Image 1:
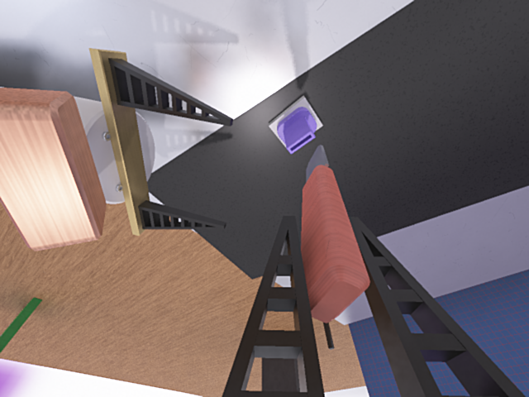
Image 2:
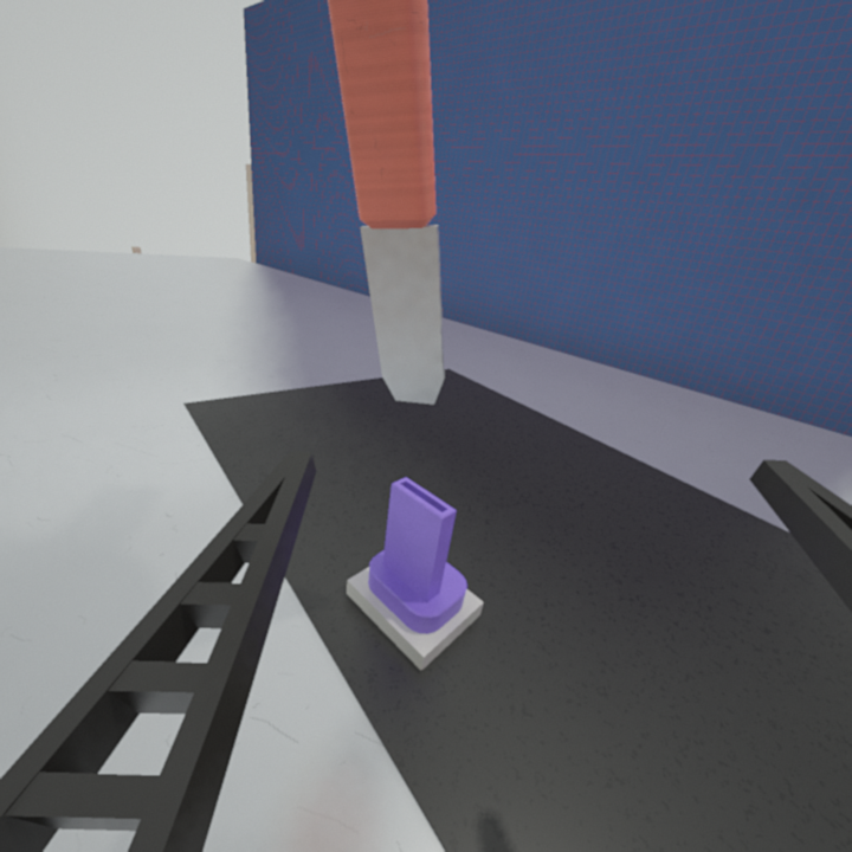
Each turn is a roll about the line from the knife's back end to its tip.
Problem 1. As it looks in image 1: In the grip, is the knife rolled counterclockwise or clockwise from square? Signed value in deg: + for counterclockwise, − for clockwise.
-22.3
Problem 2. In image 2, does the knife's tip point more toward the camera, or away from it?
Away
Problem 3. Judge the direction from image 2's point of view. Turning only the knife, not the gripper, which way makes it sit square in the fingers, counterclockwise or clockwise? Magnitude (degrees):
Counterclockwise, 22.3°
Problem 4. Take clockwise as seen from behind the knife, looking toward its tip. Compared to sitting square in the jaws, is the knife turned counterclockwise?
No
